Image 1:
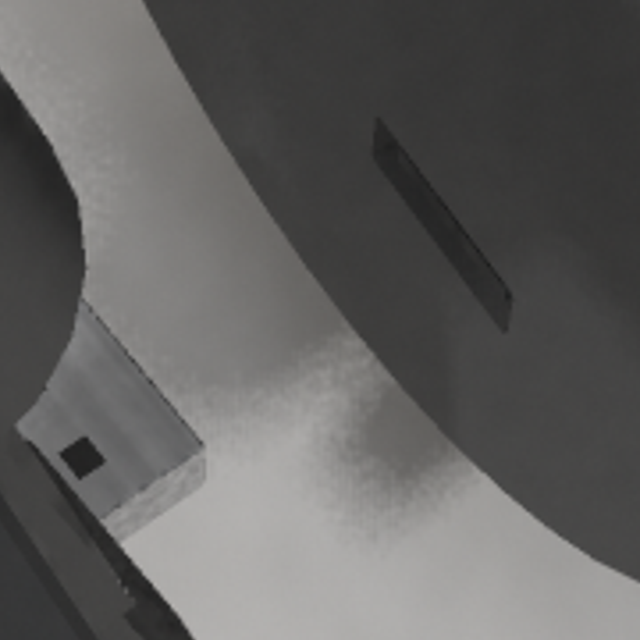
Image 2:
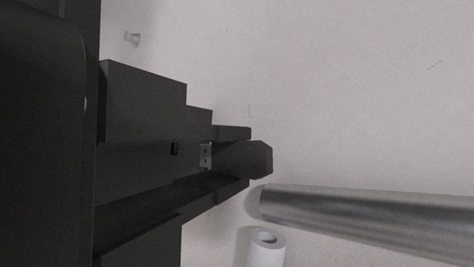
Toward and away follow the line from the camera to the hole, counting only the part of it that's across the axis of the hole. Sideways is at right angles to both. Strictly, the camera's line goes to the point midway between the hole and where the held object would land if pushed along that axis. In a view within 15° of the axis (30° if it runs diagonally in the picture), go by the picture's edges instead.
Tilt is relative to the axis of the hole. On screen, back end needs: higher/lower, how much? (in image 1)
Higher, 3°
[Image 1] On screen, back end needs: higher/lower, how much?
Higher, 3°
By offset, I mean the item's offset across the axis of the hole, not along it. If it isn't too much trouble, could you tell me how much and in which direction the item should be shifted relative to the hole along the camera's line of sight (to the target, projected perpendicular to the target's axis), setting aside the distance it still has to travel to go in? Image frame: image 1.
9.6 mm toward the camera
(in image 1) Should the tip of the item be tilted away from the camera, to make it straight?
No
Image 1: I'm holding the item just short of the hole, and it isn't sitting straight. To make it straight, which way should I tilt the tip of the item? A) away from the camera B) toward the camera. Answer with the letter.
B
